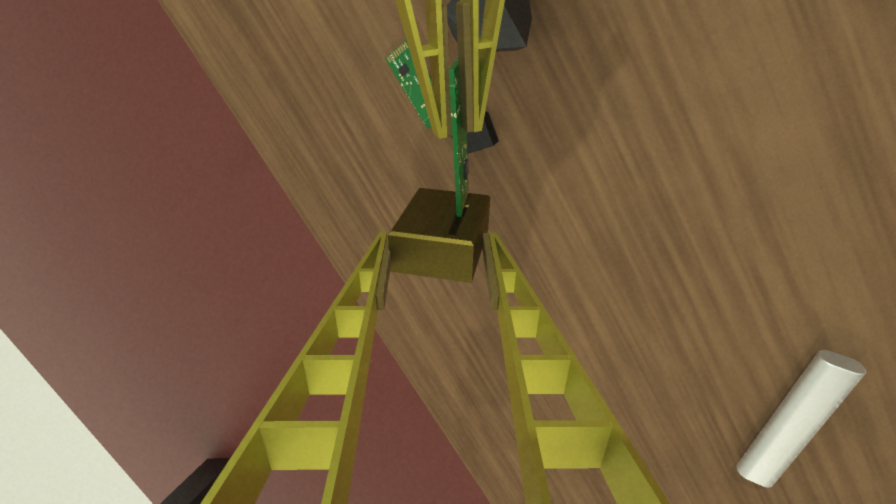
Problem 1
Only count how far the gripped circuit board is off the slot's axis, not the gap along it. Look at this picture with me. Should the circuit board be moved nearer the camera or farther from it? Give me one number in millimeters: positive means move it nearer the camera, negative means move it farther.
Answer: +11 mm
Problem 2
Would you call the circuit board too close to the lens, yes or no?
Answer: No
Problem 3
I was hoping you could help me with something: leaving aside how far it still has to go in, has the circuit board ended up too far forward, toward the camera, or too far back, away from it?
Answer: back
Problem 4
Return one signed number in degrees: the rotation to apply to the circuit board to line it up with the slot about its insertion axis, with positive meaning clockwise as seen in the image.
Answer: 3.2
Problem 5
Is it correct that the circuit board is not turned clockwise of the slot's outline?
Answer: Yes
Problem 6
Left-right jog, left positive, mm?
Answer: 2 mm
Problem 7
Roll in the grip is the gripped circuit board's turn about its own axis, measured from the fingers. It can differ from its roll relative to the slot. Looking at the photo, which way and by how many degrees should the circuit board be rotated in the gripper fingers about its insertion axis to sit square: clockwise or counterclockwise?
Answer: counterclockwise, 30.1°
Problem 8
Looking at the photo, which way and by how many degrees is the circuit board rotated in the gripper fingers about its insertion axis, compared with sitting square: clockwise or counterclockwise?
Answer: clockwise, 30.1°
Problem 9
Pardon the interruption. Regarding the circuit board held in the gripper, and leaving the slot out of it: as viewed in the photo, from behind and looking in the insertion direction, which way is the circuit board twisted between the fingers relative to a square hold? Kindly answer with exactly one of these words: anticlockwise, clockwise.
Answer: clockwise
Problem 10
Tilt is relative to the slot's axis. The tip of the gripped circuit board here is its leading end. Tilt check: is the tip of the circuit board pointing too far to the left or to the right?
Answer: right
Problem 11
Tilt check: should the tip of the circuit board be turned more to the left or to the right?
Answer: left
